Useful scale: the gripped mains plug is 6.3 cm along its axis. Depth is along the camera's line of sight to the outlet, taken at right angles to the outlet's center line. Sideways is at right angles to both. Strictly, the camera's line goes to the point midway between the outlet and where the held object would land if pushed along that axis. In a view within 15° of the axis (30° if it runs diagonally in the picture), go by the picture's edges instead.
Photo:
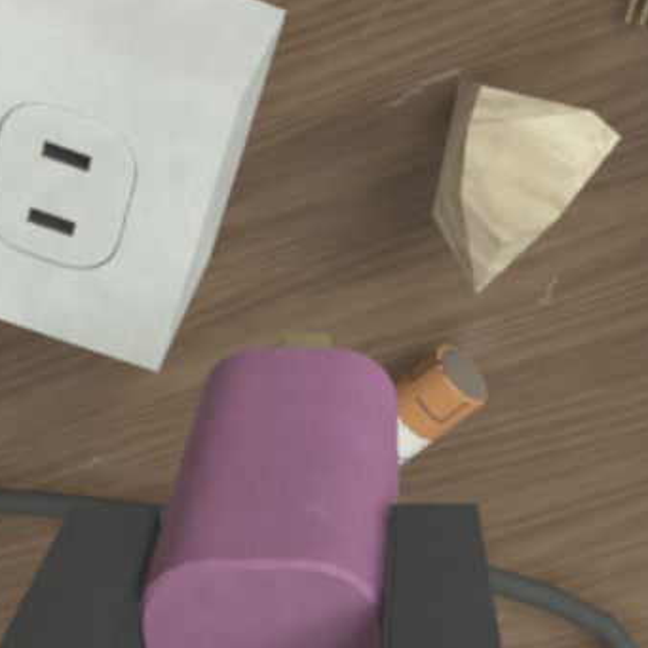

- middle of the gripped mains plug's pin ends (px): [312, 370]
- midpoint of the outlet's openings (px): [58, 189]
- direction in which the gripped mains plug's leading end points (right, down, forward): [0.00, -0.49, 0.87]
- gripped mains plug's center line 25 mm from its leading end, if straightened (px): [283, 473]
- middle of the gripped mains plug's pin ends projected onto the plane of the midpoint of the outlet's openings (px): [330, 305]
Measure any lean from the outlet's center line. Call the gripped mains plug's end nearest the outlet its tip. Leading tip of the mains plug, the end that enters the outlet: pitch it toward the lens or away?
Toward the lens
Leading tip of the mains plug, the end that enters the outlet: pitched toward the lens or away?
Away
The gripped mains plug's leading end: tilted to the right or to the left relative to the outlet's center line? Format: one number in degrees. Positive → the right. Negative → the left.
-3
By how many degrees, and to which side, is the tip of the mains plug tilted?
3° to the left
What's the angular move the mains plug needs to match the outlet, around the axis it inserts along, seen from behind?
21 degrees clockwise
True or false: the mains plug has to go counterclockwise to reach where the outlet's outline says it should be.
False.
